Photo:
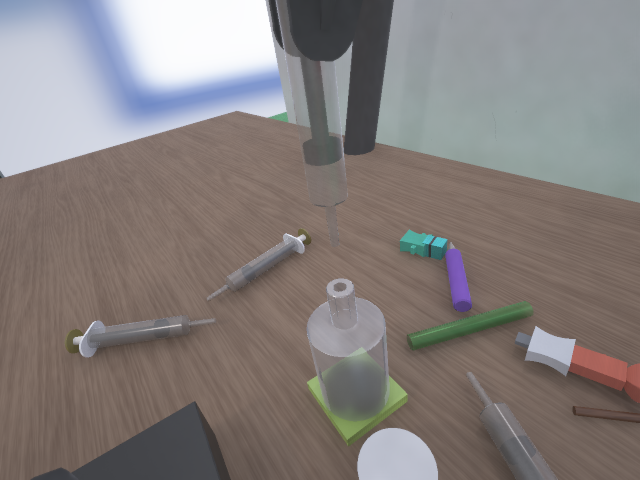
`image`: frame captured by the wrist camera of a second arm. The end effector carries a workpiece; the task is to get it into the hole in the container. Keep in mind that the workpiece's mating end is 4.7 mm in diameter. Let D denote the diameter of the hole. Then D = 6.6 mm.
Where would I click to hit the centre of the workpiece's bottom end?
(335, 244)
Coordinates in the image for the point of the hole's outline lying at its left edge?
(332, 288)
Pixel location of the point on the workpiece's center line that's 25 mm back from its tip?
(328, 194)
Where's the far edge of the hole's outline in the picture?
(339, 282)
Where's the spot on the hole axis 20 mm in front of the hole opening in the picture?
(334, 252)
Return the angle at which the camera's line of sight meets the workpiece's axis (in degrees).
54
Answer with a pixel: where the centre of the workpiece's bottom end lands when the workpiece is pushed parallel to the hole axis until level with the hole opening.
(341, 284)
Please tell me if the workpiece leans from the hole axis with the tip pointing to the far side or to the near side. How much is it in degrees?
2° to the far side
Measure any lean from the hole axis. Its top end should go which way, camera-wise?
Away from the camera.
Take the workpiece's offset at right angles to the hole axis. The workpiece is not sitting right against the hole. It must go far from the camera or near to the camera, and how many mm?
Near to the camera, by 1.8 mm.
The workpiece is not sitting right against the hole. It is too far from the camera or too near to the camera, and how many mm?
Too far from the camera, by 1.8 mm.
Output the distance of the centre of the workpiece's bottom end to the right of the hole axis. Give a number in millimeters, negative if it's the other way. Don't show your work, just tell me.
0.8
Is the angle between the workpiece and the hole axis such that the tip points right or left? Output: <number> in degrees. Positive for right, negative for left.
-1
